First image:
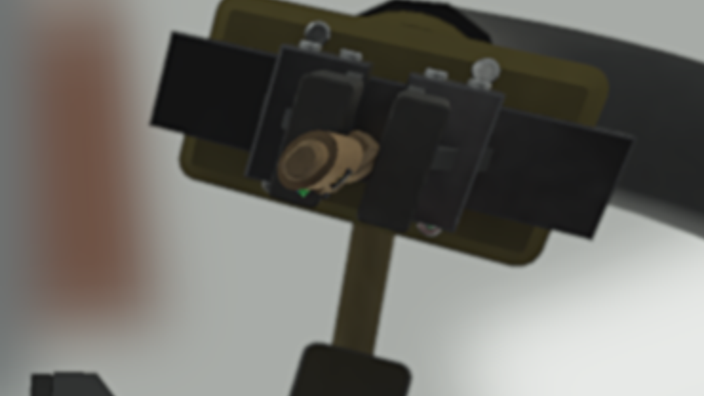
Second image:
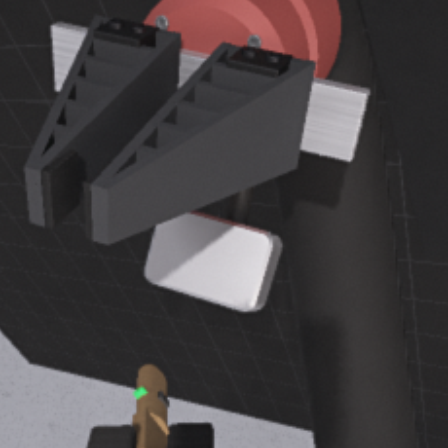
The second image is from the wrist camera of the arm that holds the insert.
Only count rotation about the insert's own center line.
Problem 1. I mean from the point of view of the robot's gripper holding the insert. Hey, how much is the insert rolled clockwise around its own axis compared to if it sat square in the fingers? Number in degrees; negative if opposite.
-31.1
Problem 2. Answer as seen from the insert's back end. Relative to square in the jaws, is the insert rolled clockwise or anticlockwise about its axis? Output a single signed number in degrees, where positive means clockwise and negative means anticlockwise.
-31.1
